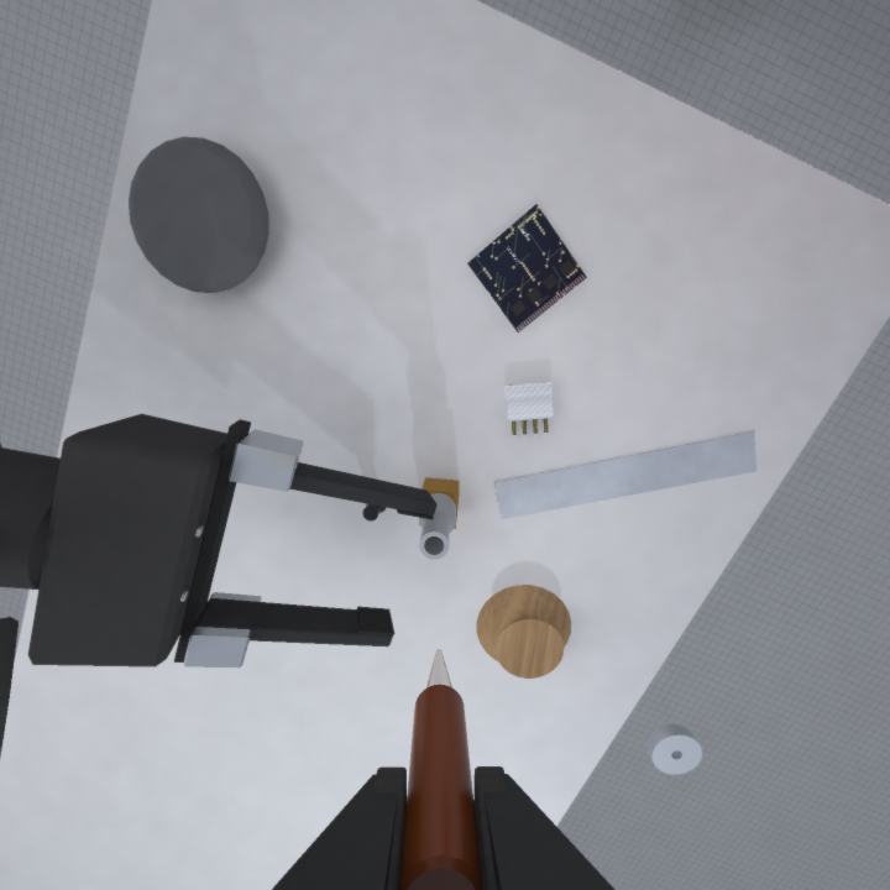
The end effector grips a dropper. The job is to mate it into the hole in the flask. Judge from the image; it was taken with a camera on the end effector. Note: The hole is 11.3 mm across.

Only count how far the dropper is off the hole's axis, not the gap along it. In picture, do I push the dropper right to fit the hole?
No
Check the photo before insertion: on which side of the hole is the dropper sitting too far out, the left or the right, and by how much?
The right, 7 mm
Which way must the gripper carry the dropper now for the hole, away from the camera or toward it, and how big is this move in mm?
Toward the camera, 10 mm.
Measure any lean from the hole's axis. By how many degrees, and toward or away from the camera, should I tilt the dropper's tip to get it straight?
11 degrees, toward the camera.
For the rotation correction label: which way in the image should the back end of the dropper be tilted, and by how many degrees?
Left, 2°
